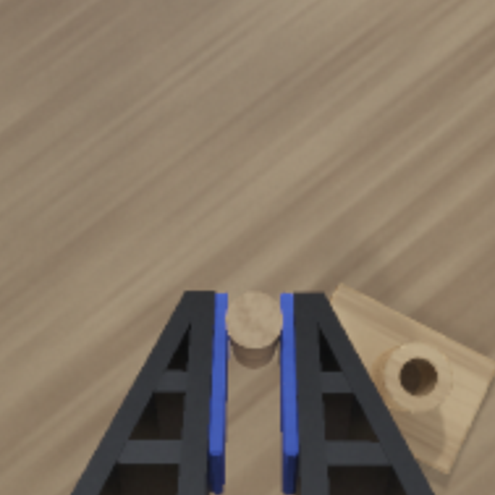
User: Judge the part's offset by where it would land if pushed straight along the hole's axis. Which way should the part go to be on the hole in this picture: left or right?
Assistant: right
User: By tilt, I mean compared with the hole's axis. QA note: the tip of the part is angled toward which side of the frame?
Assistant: Right
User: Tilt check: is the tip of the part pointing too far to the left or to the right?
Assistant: right
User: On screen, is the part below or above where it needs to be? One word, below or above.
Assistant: above
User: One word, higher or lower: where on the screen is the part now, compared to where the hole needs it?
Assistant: higher
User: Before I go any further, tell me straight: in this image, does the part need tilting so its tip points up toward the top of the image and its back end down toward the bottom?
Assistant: Yes
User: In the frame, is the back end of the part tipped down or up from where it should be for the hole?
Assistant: up
